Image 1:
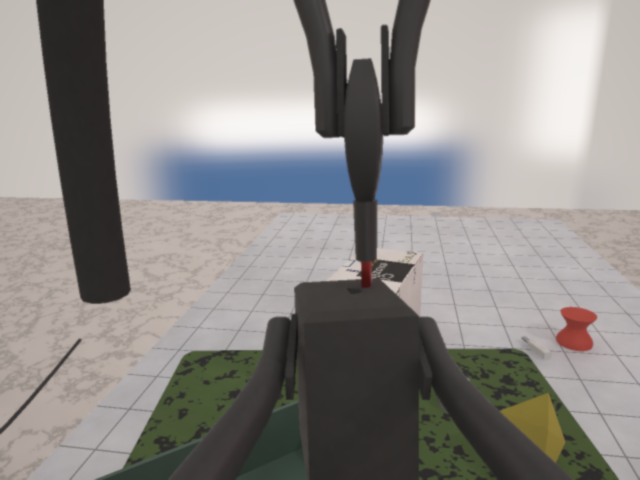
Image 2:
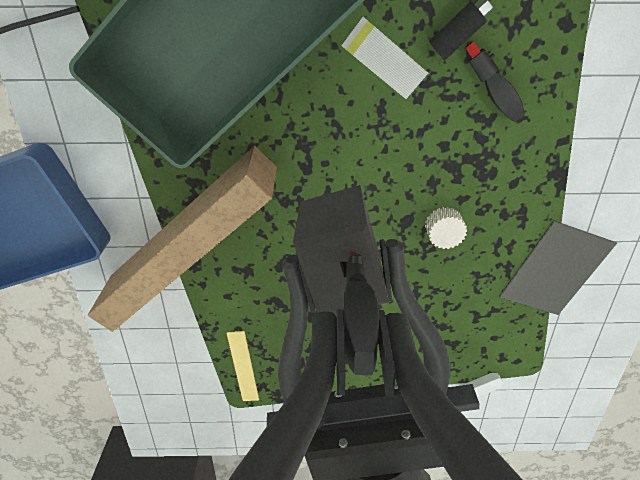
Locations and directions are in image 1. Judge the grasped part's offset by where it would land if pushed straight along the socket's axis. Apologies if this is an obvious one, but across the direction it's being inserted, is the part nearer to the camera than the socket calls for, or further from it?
further
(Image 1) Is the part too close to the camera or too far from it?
Too far
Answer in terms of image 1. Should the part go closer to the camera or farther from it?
Closer
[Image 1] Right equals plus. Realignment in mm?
-3.5 mm
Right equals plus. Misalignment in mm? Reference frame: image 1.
3.5 mm
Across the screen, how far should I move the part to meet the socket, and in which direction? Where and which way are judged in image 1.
3.5 mm to the left
